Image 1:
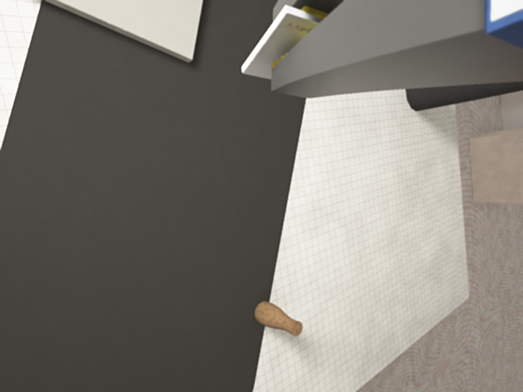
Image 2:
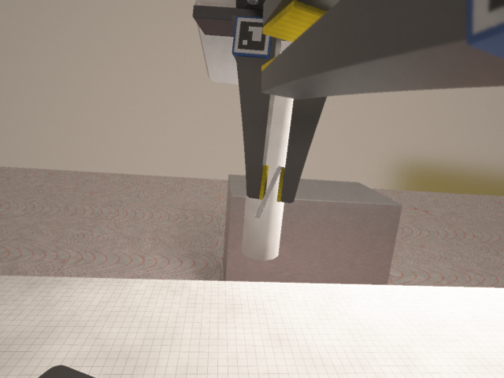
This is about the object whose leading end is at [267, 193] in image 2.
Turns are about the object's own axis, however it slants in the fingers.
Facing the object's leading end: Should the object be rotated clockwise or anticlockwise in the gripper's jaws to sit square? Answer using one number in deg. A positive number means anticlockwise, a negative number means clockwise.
18
